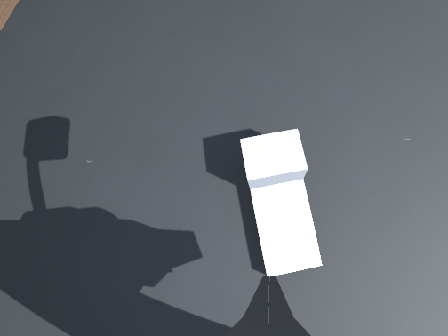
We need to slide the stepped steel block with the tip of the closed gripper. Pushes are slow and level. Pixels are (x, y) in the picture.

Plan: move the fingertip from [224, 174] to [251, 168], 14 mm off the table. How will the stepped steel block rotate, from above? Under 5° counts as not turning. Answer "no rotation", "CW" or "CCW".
CW

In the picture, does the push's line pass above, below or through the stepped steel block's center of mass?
Above it

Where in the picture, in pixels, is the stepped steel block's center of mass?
[278, 190]

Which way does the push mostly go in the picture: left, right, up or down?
right
